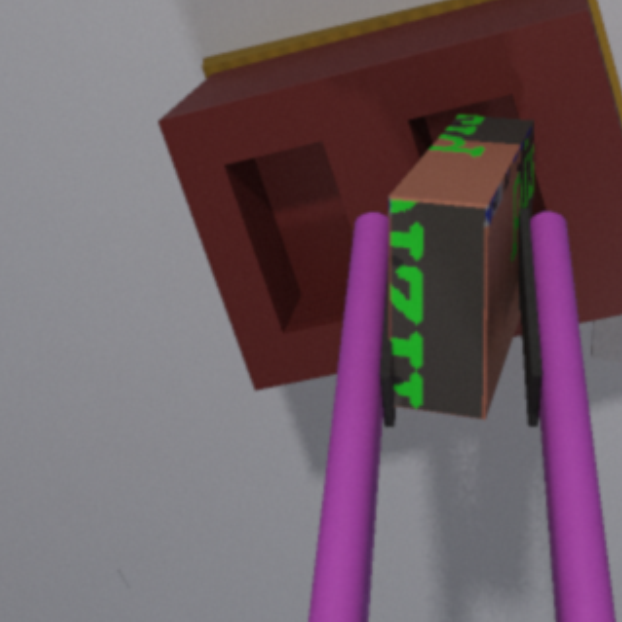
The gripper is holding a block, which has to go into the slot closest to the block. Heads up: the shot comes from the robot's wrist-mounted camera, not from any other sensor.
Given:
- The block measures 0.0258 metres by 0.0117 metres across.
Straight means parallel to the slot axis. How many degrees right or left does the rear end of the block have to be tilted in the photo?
8.3° right.
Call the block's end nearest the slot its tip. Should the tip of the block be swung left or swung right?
It should be swung left.
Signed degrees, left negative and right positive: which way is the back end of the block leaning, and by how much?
-8.3°
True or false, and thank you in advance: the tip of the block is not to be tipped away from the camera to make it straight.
True
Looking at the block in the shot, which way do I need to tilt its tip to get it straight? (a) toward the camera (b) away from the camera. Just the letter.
a
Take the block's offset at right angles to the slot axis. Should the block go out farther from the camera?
Yes
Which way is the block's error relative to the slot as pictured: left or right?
Right
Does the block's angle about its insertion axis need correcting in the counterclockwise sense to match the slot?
Yes.
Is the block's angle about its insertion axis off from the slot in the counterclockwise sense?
No.
